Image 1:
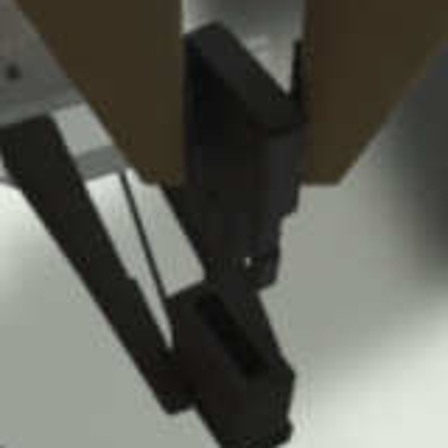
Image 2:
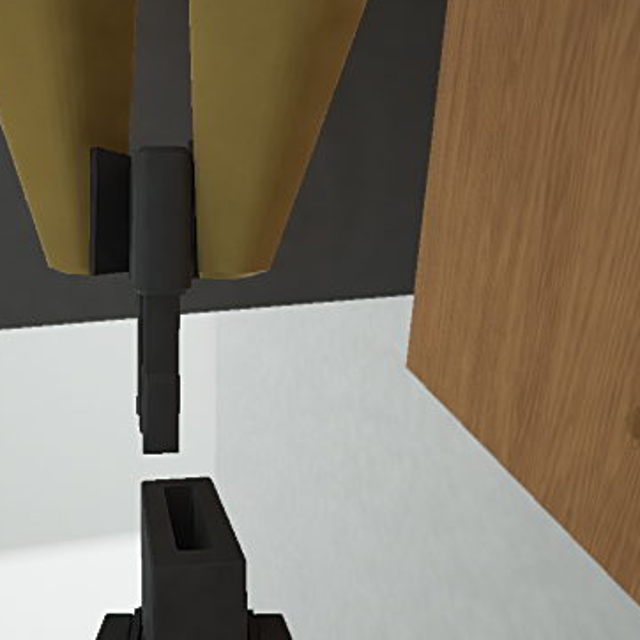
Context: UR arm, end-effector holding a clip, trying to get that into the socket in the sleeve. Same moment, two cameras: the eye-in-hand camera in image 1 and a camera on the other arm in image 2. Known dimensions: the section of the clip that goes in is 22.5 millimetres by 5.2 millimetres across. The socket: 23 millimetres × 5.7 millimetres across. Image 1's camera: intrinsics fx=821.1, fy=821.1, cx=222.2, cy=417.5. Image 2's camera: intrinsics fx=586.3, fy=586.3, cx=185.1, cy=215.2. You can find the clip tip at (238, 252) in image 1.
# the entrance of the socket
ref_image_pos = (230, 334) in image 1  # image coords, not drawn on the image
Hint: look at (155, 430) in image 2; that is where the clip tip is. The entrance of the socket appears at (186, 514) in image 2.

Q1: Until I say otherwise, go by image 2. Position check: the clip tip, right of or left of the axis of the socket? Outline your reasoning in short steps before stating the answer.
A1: Tip at (155, 430), socket at (186, 514)
Gap along the axis ≈ 16.3 mm
Pushed straight in, it lands at (156, 536)
Its miss has a component of 29.9 px left
Scale that way ≈ 6.19 px/mm
Offset = 29.9 / 6.19 = 4.8 mm
Answer: left
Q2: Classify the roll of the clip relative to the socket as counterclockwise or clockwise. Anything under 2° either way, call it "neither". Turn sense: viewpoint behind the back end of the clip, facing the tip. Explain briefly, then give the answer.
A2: Across its tip, its midline runs from (139, 431) to (172, 429)
Matched to the socket, that would run from (139, 431) to (172, 429)
So it's rolled about 0°
Answer: neither
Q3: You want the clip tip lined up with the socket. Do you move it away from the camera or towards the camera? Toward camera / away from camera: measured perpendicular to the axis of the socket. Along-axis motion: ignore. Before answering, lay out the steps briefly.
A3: Image 2: tip at (155, 430), socket at (186, 514)
Image 1: tip at (238, 252), socket at (230, 334)
Let g be the gap along the axis, d the offset away from image 2's camera, and s the offset to the right in image 2
s ≈ -4.8 mm
In image 2 it looks 11.7 mm out along the axis: 0.91 g + 0.41 d + 0.01 s = 11.7
In image 1 it looks 16.1 mm out along the axis: 0.54 g - 0.74 d - 0.39 s = 16.1
Solving: g = 16.2 mm, d = -7.4 mm
Answer: away
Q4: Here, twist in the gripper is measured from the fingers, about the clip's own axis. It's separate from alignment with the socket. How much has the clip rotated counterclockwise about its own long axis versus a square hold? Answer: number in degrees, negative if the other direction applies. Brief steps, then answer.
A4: Across its tip, its midline runs from (139, 431) to (172, 429)
Square in the fingers, that would run from (141, 428) to (170, 432)
So it's rolled about 31° counterclockwise
Answer: +31
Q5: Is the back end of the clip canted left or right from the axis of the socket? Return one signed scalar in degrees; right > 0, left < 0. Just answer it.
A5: +1
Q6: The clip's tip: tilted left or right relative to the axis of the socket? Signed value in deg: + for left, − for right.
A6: +1
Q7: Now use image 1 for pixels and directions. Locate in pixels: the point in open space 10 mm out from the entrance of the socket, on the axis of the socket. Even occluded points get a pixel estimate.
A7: (231, 307)
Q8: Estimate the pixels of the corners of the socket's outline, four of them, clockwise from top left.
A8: (191, 301), (213, 290), (271, 369), (248, 381)
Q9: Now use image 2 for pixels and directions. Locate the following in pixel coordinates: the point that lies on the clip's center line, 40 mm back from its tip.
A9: (157, 175)
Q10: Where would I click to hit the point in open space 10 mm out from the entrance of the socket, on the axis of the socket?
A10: (185, 453)
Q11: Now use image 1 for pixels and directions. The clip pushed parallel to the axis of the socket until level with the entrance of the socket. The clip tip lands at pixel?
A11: (236, 300)
